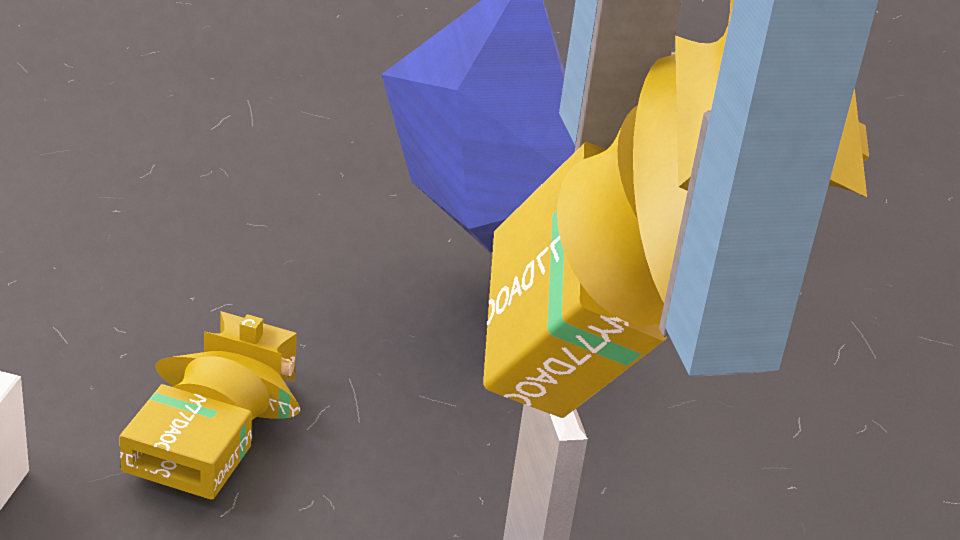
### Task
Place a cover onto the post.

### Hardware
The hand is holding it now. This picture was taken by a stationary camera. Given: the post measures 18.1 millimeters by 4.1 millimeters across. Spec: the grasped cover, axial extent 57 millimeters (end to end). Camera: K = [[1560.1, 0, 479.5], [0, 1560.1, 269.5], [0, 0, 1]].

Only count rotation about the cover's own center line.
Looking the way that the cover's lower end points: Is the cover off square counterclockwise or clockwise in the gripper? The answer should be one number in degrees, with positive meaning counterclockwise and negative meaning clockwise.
-5.2

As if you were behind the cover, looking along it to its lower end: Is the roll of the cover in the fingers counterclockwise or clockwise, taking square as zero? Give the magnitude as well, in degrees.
Clockwise, 5.2°

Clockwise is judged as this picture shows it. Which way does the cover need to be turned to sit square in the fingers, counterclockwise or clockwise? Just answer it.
Counterclockwise

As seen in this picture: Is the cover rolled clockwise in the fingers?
Yes
